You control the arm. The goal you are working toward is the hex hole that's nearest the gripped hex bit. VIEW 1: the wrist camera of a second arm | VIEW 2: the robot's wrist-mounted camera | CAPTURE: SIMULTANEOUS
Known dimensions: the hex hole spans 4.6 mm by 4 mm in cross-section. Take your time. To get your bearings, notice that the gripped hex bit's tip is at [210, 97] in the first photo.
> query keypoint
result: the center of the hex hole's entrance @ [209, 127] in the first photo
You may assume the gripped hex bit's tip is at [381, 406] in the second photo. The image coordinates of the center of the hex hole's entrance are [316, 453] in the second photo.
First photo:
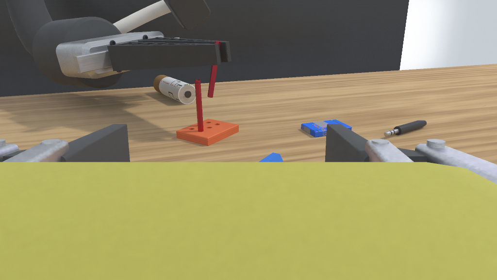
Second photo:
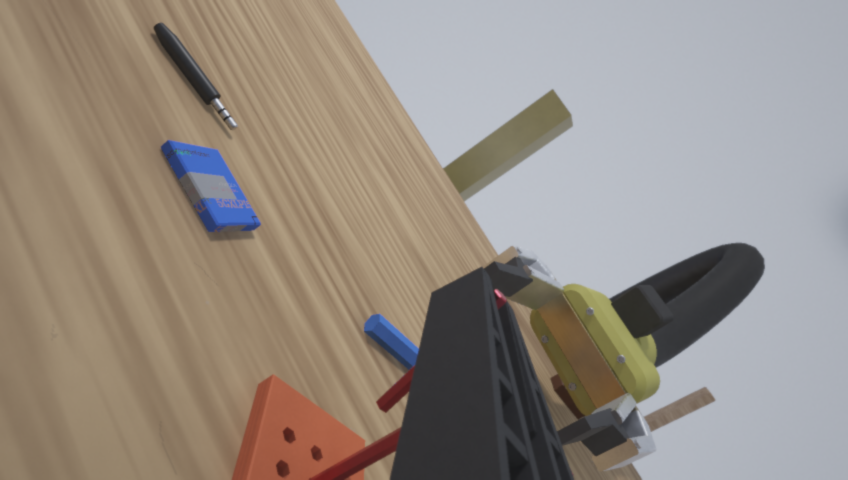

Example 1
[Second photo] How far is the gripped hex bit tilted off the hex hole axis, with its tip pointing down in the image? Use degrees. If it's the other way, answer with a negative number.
11
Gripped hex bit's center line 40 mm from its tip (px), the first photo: [217, 42]
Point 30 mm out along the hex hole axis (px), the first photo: [207, 88]
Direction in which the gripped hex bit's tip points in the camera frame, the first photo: [-0.17, 0.94, 0.30]
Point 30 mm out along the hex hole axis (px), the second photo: [407, 400]
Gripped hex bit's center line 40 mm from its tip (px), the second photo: [498, 297]
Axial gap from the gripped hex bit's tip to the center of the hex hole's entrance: 23.5 mm
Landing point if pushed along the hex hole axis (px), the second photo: [311, 447]
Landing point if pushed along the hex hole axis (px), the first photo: [211, 127]
